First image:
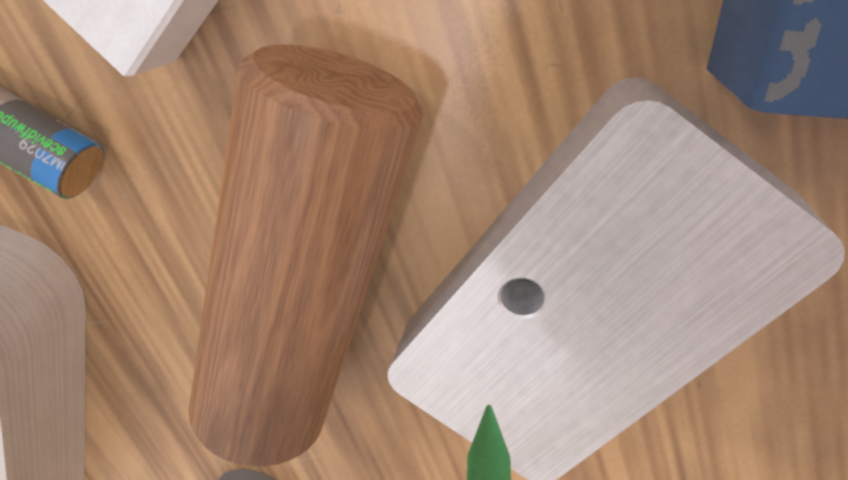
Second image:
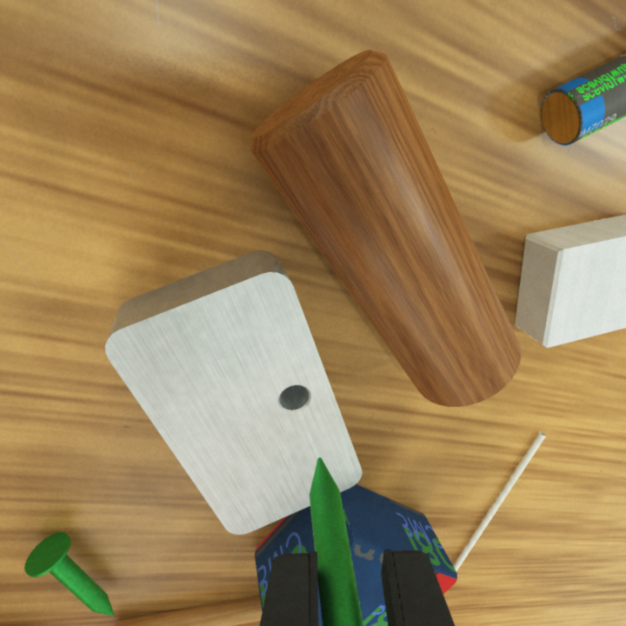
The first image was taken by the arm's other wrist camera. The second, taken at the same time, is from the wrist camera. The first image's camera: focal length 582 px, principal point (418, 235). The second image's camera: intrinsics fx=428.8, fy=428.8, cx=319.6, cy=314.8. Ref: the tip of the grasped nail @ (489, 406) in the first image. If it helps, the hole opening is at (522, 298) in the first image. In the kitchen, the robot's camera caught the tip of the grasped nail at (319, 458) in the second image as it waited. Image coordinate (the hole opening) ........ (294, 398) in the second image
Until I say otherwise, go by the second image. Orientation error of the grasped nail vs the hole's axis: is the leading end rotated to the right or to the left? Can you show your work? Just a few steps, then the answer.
Leading end at (319, 458)
30 mm back along its center line: (341, 612)
If it were straight, that would be at (370, 604)
The difference has a component of 30.6 px to the left
At about 6.83 px/mm, that's 30.6 / 6.83 = 4.5 mm
Its rear end leans asin(4.5 / 30) = 9° that way, so its leading end points to the right
=> right
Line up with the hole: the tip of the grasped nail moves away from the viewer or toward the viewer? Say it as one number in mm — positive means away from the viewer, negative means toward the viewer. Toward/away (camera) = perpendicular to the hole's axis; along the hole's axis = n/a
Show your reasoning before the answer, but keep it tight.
The second image: leading end at (319, 458), hole at (294, 398)
The first image: leading end at (489, 406), hole at (522, 298)
Let g be the gap along the axis, d the offset away from the second image's camera, and s the offset to the right in the second image
s ≈ 0.9 mm
In the second image it looks 13.4 mm out along the axis: 0.63 g + 0.78 d - 0.01 s = 13.4
In the first image it looks 16.6 mm out along the axis: 0.54 g - 0.67 d - 0.5 s = 16.6
Solving: g = 26.4 mm, d = -4.2 mm
=> 4.2
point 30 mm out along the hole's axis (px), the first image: (509, 413)
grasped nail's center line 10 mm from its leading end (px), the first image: (488, 465)
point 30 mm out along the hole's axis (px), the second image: (324, 486)
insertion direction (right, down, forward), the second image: [-0.25, -0.43, 0.86]
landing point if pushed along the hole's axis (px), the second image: (294, 386)
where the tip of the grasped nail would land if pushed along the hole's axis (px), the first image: (503, 308)
